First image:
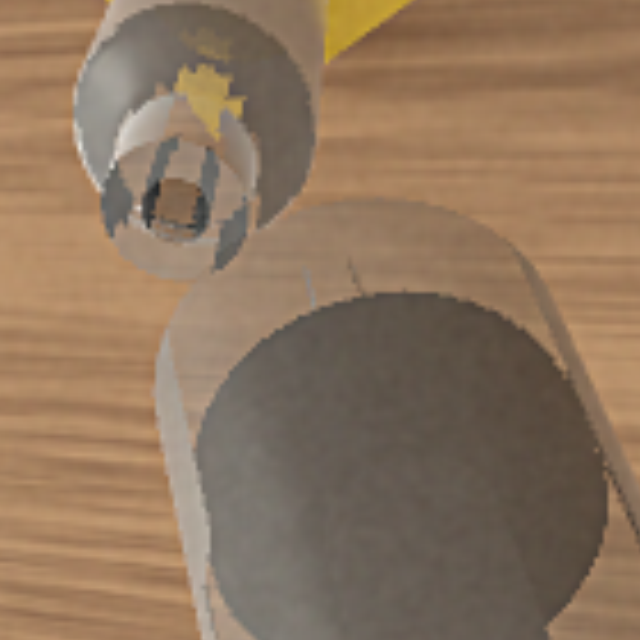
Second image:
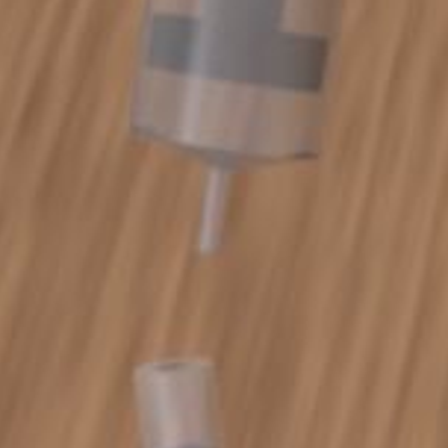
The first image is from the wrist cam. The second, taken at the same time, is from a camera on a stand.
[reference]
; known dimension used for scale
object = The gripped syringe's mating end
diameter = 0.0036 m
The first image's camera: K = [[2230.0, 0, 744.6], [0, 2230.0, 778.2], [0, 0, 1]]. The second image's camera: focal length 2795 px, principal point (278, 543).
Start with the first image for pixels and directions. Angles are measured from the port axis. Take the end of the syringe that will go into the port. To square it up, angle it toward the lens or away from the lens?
Away from the lens

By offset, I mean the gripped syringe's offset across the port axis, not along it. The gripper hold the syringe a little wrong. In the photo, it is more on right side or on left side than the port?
Right side

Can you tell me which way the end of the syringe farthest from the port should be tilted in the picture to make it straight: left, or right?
Left

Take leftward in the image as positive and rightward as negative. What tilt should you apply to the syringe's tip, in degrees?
-11.9°
